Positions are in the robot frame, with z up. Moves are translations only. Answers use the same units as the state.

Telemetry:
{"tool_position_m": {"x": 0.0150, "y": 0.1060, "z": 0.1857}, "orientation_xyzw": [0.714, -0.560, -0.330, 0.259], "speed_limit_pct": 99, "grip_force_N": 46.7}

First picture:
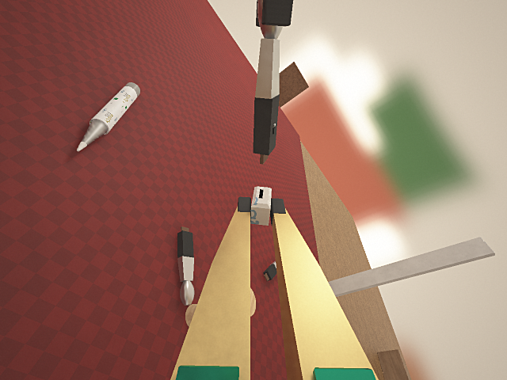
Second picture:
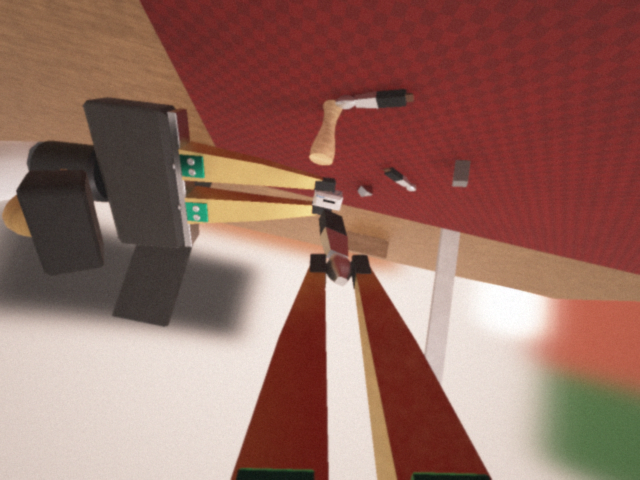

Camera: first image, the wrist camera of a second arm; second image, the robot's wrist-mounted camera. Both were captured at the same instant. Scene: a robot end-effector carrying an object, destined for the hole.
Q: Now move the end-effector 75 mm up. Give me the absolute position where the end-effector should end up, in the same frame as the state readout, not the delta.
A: {"x": 0.0150, "y": 0.1060, "z": 0.2607}
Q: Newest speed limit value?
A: 99%
